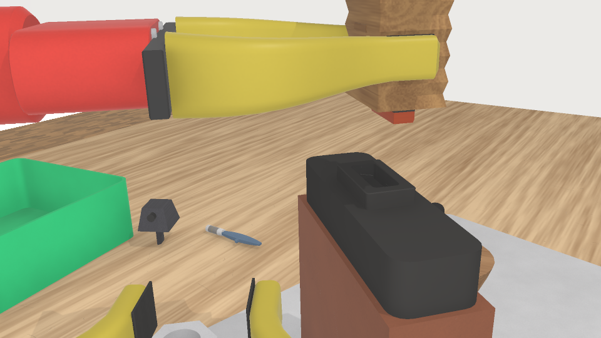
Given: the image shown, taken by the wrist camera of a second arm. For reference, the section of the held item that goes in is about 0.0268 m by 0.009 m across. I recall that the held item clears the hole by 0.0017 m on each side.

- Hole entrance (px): (373, 174)
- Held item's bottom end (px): (391, 116)
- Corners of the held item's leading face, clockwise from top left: (371, 110), (389, 108), (413, 122), (393, 124)
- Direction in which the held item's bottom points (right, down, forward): [0.02, 0.94, 0.33]
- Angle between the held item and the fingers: 90°
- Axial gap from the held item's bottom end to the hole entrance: 27.8 mm
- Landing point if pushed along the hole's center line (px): (389, 177)
